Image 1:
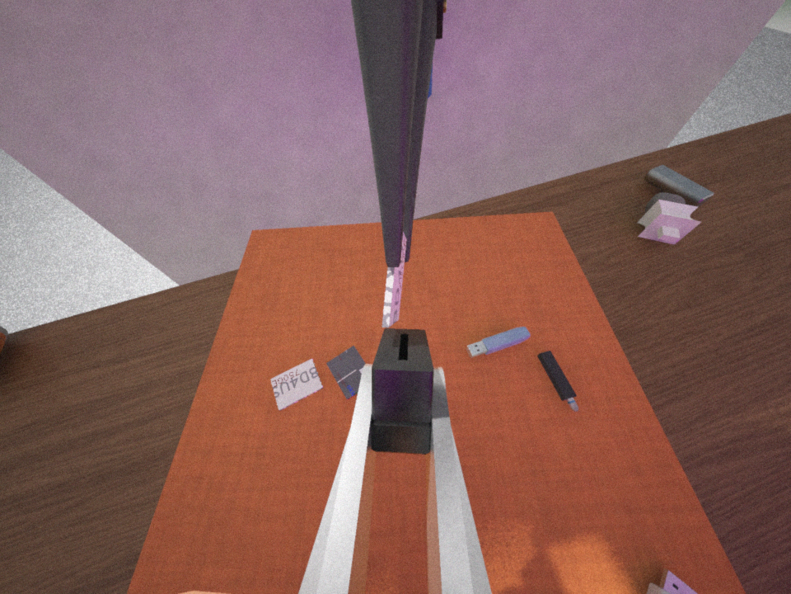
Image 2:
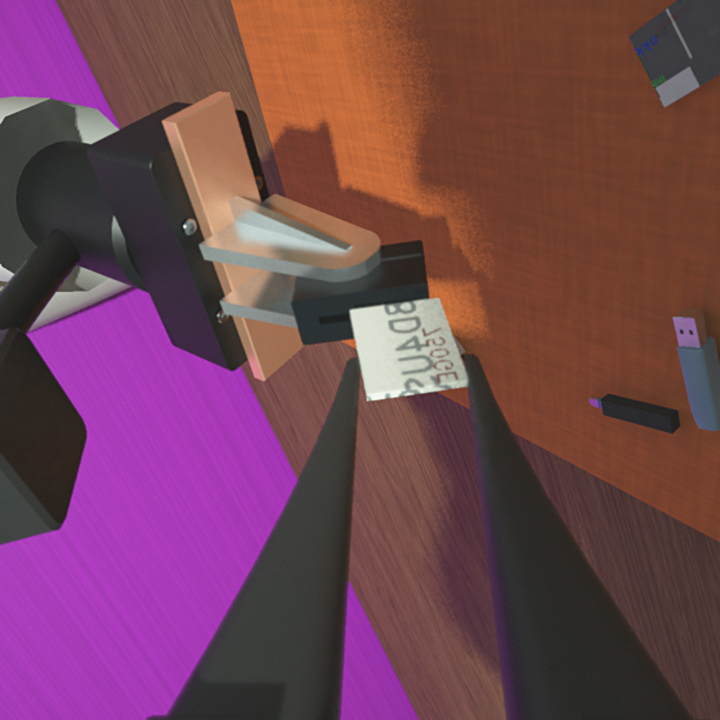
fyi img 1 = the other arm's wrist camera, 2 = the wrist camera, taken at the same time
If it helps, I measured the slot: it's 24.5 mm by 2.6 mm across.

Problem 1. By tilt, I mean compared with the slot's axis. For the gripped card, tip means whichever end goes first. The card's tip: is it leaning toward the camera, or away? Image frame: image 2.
toward
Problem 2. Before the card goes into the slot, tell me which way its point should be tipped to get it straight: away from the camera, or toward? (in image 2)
Away
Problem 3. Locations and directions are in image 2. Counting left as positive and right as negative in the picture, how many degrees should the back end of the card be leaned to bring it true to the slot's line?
8°
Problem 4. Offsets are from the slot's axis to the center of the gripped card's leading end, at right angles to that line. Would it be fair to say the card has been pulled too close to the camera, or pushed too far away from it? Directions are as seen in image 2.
pulled
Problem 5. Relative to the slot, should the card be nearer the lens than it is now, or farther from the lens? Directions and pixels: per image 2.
Farther
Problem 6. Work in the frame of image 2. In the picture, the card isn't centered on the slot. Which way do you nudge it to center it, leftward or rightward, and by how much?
Leftward, 8.6 mm
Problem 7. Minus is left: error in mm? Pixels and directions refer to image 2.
8.6 mm
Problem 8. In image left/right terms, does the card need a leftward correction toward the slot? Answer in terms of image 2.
Yes
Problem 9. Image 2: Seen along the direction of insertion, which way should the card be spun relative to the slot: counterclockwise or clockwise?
It should be spun counterclockwise.
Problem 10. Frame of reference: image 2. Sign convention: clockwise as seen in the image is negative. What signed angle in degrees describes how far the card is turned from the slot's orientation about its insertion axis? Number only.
-6
